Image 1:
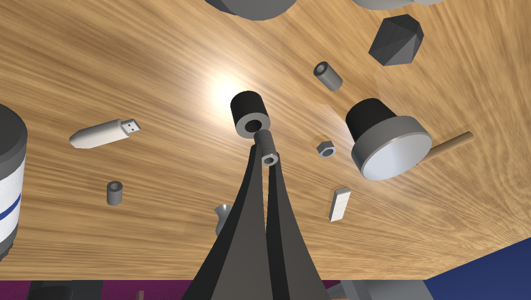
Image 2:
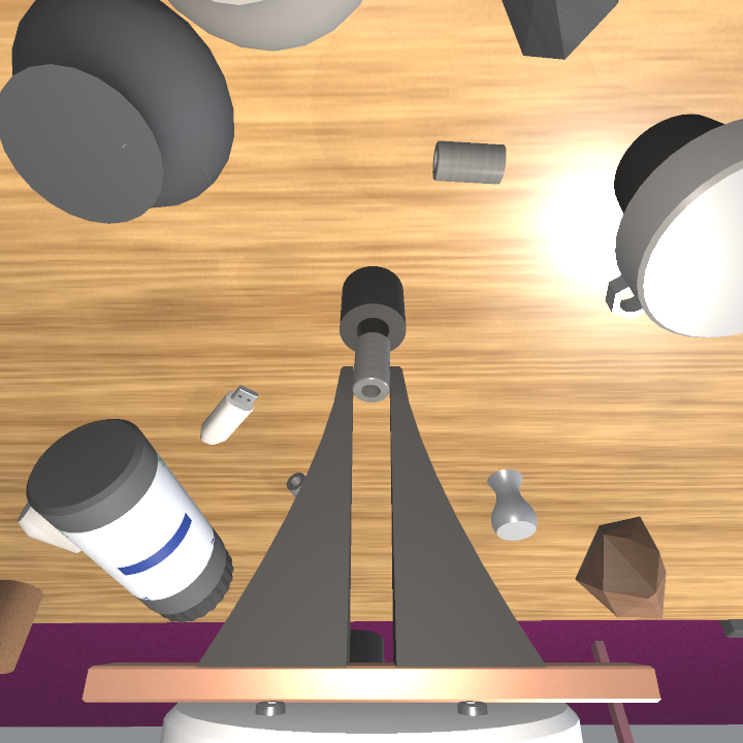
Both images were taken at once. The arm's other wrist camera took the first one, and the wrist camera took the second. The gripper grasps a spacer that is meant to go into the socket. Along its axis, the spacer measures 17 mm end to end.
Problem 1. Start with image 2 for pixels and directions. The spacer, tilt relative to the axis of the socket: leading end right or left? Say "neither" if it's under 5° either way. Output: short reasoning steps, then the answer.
Leading end at (372, 345)
10 mm back along its center line: (371, 371)
If it were straight, that would be at (373, 370)
The difference has a component of 1.3 px left
At about 3.79 px/mm, that's 1.3 / 3.79 = 0.3 mm
Its back end leans asin(0.3 / 10) = 2° that way, so its leading end points right
Answer: neither

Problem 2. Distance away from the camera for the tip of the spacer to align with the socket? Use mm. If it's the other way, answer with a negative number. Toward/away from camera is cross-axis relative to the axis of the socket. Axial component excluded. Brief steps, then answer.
Image 2: leading end at (372, 345), socket at (372, 330)
Image 1: leading end at (262, 135), socket at (253, 126)
Let g be the gap along the axis, d the offset away from image 2's camera, and s the offset to the right in image 2
s ≈ 0.0 mm
In image 2 it looks 4.0 mm out along the axis: 0.64 g + 0.77 d = 4.0
In image 1 it looks 3.1 mm across the axis (right is positive): -0.81 d + 0.59 s = 3.1
Solving: g = 10.9 mm, d = -3.8 mm
Answer: 3.8

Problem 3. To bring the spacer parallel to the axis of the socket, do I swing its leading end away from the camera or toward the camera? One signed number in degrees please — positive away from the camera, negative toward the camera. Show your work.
Leading end at (372, 345)
10 mm back along its center line: (371, 371)
If it were straight, that would be at (373, 370)
The difference has a component of 1.1 px away from the camera
At about 2.73 px/mm, that's 1.1 / 2.73 = 0.4 mm
Its back end leans asin(0.4 / 10) = 2° that way, so its leading end points toward the camera
Answer: 2

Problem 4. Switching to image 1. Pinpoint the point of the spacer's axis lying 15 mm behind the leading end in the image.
(268, 157)

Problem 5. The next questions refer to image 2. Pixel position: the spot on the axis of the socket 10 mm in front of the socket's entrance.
(372, 353)

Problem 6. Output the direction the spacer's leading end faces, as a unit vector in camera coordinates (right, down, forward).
[0.03, -0.72, 0.69]

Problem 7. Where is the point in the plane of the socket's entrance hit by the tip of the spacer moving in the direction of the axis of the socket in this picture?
(372, 320)

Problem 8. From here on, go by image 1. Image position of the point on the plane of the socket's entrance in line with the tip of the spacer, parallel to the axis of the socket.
(257, 121)

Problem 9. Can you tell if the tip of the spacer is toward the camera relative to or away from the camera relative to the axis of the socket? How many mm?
toward, 2.2 mm

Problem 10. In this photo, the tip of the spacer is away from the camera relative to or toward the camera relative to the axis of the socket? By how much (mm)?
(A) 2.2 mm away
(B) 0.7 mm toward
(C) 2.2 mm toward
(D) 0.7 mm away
C
